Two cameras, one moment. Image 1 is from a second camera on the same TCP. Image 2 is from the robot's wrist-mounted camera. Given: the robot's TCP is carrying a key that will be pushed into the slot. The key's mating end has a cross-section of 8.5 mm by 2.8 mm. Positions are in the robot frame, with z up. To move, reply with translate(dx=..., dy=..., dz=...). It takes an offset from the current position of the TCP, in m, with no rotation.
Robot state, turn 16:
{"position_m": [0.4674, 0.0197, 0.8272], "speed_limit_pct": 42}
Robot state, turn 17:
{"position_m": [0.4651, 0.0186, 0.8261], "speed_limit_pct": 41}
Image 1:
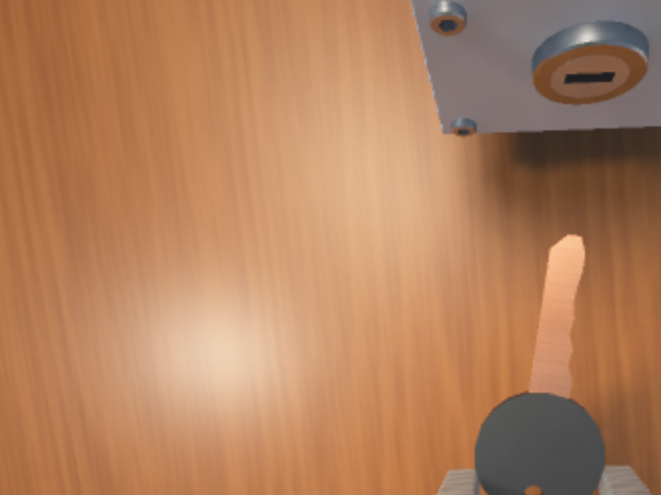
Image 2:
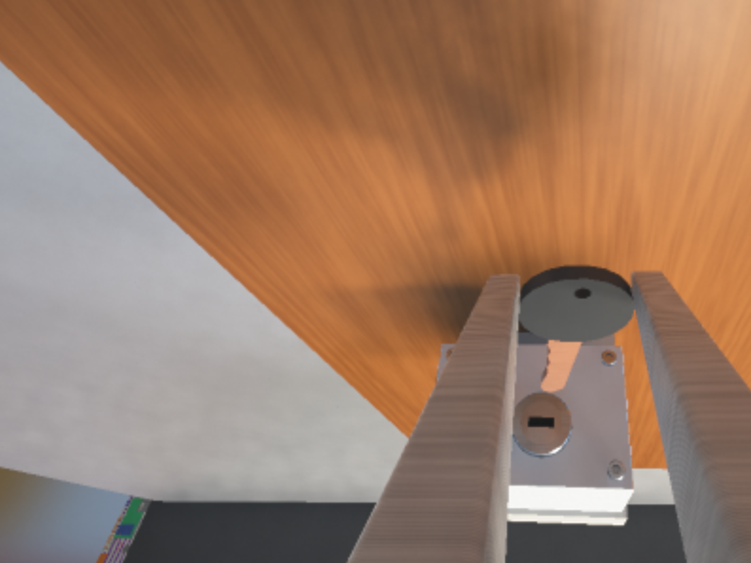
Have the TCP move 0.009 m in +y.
translate(dx=0.0000, dy=0.0090, dz=0.0000)
